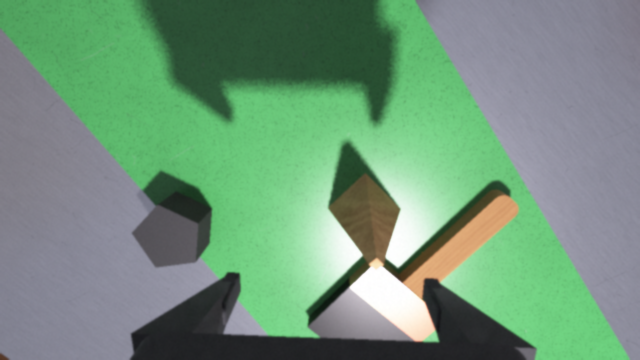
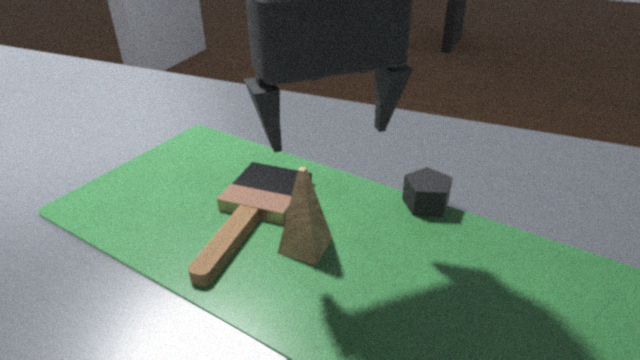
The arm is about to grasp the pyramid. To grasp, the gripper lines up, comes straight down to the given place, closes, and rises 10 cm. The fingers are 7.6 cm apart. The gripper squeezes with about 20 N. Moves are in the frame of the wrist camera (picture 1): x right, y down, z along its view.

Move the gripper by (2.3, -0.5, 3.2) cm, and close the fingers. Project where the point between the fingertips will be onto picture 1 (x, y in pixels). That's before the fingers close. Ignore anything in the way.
(375, 255)

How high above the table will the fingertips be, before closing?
6.5 cm

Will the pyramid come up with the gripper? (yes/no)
yes
